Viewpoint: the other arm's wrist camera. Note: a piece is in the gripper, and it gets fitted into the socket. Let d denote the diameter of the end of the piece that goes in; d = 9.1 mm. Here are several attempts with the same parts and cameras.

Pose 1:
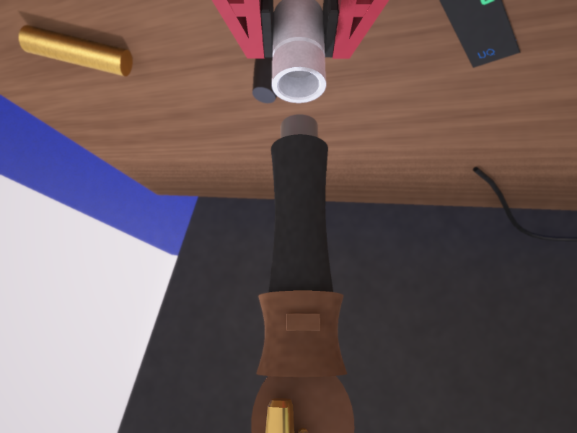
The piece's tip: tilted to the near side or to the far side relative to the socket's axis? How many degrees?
0.0 deg

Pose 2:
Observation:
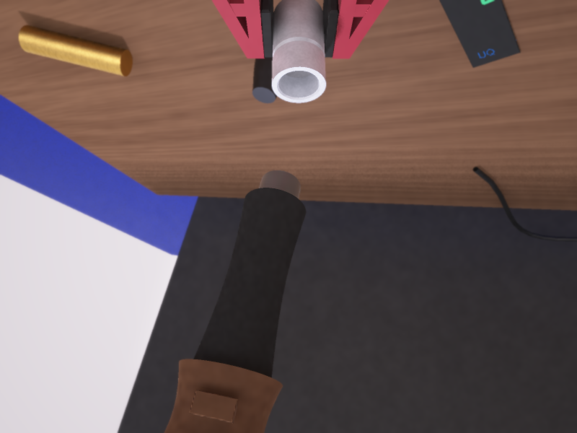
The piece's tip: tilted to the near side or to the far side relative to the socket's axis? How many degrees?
Far side, 13.8 deg

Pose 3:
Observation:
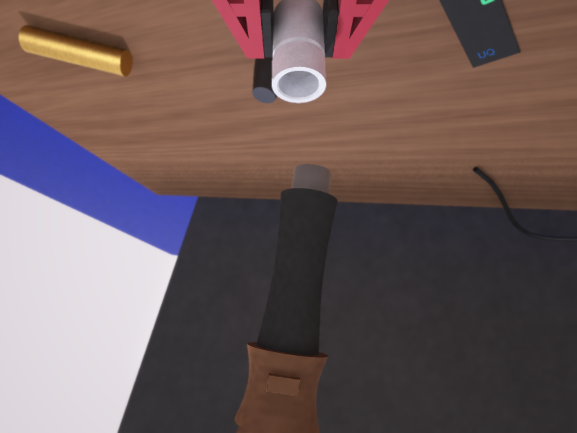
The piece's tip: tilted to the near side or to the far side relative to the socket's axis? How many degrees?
Near side, 4.9 deg

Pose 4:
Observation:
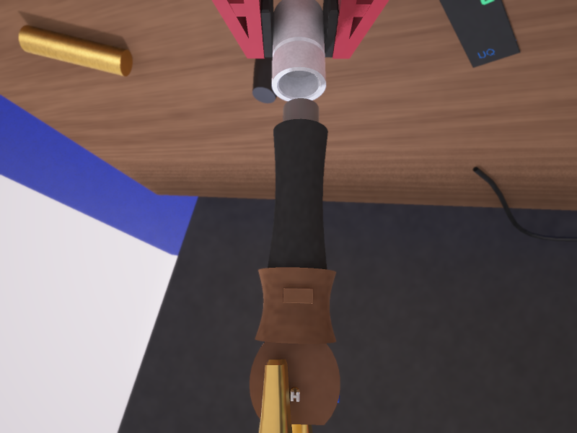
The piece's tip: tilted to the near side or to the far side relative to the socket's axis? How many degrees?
Near side, 5.3 deg

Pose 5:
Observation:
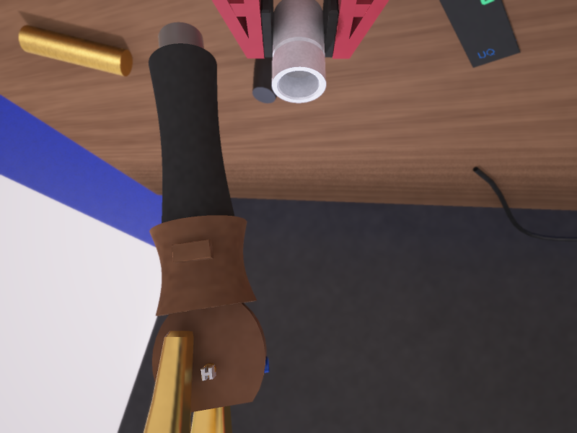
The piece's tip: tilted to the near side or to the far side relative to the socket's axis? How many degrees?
Near side, 5.2 deg

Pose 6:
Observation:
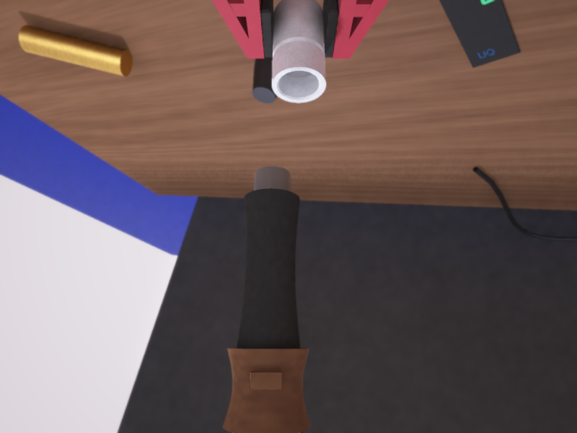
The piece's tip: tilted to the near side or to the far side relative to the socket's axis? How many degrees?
Near side, 0.3 deg

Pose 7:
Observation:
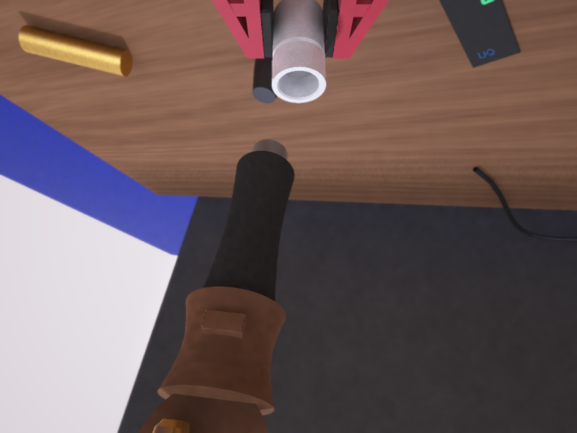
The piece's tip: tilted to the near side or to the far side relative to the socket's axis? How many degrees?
Far side, 19.3 deg

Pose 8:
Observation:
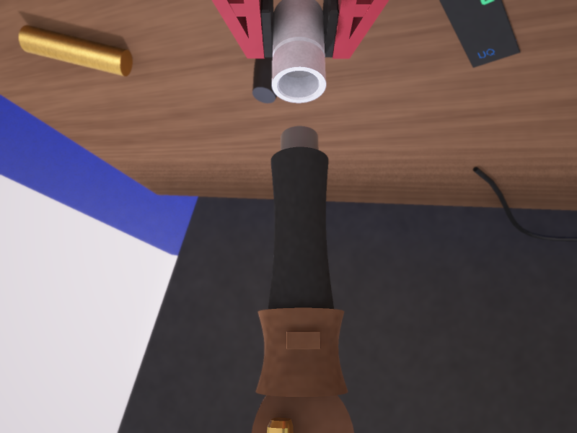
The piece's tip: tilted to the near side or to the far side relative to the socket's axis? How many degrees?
0.0 deg
